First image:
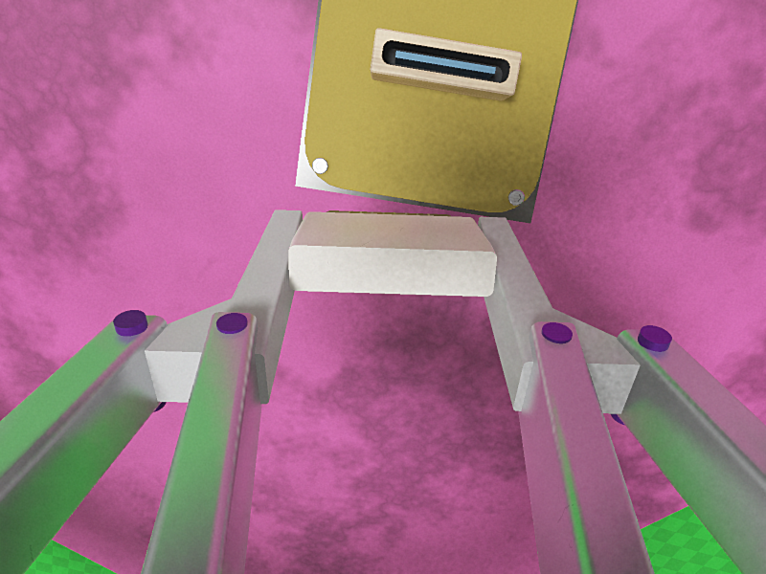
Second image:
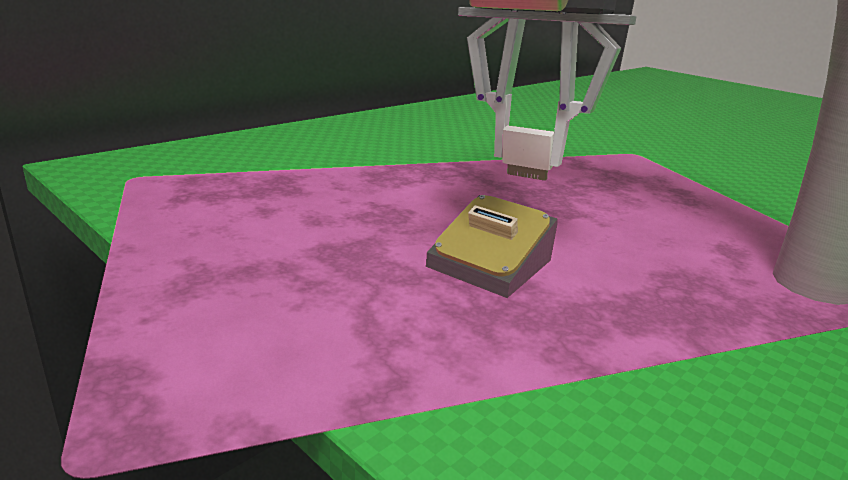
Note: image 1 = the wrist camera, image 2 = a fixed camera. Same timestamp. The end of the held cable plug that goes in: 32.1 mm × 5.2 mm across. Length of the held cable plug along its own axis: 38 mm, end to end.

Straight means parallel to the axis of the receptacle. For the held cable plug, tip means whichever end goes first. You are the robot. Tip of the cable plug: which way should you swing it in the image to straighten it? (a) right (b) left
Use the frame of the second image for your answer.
a
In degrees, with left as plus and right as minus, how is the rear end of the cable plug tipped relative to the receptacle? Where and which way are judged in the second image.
-2°
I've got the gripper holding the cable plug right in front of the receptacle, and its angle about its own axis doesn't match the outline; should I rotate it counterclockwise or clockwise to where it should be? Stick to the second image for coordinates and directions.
Rotate it 7° clockwise.
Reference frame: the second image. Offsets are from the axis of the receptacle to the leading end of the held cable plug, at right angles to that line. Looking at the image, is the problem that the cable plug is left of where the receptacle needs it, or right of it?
It's right of it.
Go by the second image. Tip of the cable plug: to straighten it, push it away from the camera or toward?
Away
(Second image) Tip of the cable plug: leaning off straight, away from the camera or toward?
Toward
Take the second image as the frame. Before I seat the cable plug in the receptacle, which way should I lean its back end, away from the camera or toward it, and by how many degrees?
Toward the camera, by 8 degrees.
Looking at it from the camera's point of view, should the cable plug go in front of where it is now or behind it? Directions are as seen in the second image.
front
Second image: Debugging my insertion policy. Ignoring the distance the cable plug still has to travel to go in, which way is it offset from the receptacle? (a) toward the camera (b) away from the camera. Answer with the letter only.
b
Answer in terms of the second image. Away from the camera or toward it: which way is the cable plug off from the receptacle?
away
